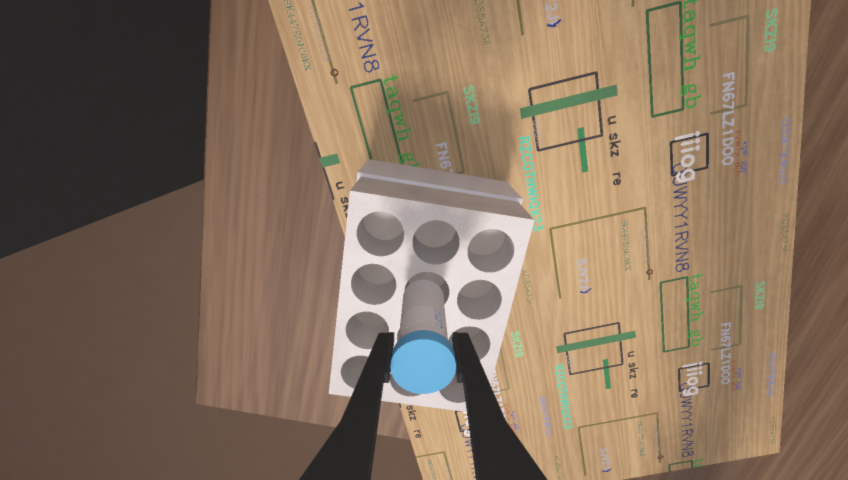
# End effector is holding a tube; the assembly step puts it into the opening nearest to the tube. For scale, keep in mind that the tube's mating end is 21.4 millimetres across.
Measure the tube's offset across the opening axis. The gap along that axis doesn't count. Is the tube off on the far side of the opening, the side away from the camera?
No
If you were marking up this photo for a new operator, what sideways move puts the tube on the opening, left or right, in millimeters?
Right, 1.9 mm
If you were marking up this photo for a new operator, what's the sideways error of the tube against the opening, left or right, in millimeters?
Left, 1.9 mm
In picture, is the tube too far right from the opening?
No
